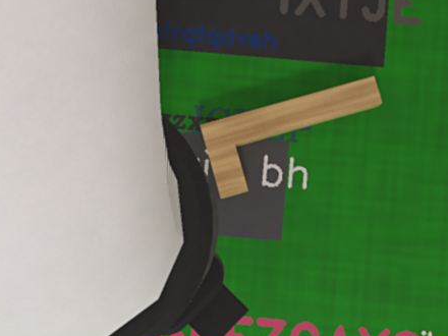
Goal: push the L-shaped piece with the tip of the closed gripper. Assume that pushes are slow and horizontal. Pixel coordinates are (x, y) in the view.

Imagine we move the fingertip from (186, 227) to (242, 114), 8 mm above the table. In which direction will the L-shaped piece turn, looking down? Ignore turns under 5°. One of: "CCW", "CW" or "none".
CW
